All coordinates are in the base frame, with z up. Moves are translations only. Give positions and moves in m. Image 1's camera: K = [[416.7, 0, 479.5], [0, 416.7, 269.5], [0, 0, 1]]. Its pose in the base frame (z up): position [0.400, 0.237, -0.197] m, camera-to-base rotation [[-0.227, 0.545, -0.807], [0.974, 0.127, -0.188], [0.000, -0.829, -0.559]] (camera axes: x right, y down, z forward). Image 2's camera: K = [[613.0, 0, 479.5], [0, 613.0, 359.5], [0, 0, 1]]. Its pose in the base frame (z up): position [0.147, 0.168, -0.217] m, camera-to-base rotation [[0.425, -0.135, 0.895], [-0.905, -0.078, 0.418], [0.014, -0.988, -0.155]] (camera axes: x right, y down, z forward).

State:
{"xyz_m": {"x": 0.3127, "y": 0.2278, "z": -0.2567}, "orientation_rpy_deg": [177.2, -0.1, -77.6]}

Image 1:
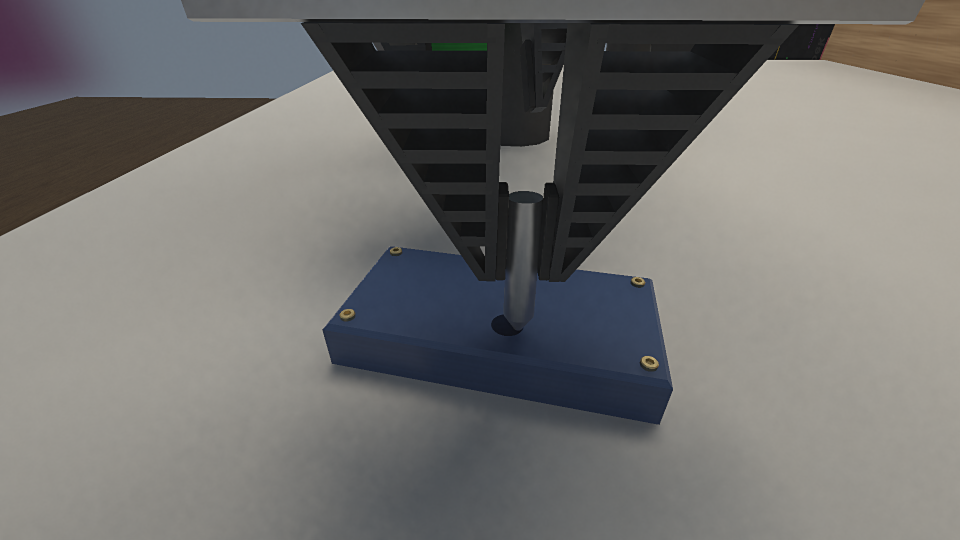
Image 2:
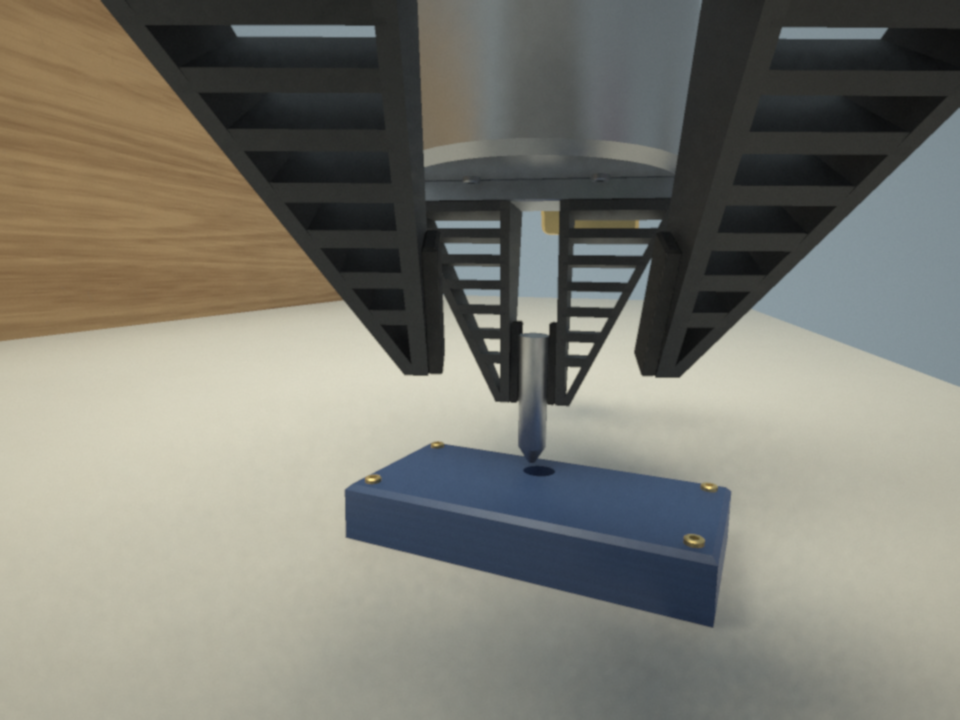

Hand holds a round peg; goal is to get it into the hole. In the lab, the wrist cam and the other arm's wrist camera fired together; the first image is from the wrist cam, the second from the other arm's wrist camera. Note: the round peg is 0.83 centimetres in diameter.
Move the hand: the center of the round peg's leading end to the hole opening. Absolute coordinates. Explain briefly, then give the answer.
Now at {"x": 0.3127, "y": 0.2278, "z": -0.2567}
Move by {"x": -0.0024, "y": -0.0033, "z": -0.0016}
x: 0.3127 - 0.0024 = 0.3103
y: 0.2278 - 0.0033 = 0.2245
z: -0.2567 - 0.0016 = -0.2583
So: {"x": 0.3103, "y": 0.2245, "z": -0.2583}
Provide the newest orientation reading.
[177.2, -0.1, -77.6]
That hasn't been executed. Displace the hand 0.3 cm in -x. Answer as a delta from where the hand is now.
{"x": -0.0030, "y": 0.0000, "z": 0.0000}
